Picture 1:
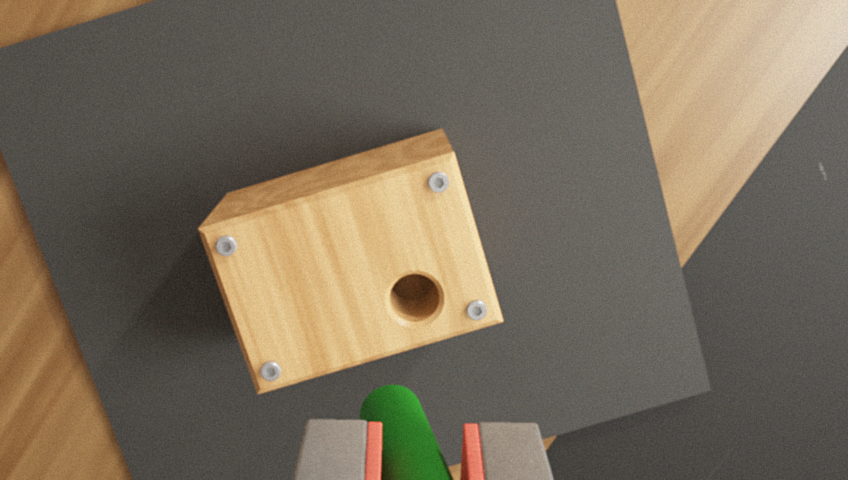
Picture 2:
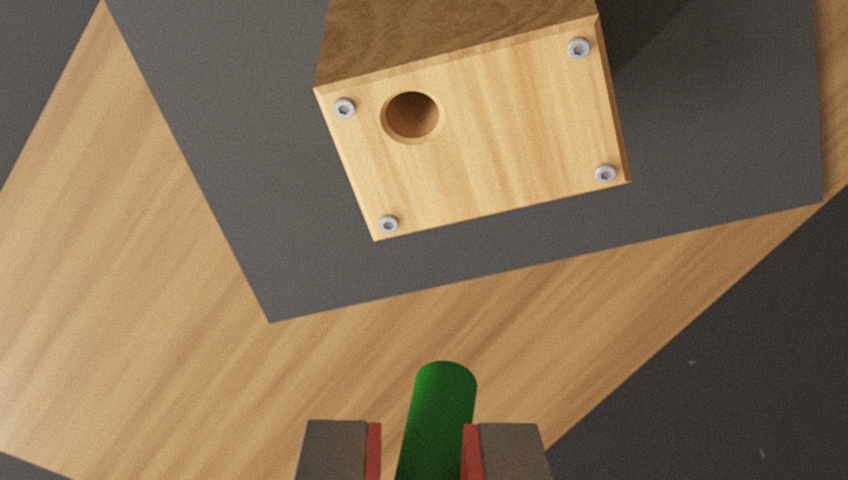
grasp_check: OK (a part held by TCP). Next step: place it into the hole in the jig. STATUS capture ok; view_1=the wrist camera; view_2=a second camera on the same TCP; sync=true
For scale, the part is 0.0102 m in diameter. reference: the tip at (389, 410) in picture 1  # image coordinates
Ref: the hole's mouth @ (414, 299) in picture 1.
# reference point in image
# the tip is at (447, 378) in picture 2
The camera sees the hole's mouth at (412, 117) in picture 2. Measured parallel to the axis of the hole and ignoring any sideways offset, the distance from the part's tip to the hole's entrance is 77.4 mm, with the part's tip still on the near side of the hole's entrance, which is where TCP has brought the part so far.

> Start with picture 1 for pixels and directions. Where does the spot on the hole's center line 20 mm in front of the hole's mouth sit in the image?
(417, 324)

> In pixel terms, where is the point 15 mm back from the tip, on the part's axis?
(403, 450)

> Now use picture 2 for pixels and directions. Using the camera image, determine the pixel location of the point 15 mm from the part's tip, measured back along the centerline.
(435, 447)

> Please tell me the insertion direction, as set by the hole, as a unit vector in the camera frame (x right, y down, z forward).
[0.00, -0.60, 0.80]

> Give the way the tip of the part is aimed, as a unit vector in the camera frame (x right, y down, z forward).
[0.14, -0.59, 0.80]

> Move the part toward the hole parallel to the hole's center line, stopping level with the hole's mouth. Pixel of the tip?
(441, 132)

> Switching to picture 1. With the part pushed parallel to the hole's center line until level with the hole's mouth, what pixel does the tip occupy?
(387, 284)

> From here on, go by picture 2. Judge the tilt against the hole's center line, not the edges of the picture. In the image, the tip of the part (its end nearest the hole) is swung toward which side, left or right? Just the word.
right

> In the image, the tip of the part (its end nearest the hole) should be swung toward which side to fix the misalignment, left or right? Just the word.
left

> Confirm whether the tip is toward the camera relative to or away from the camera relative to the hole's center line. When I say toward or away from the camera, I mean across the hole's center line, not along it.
away

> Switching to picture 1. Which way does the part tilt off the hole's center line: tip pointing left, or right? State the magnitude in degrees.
8° left
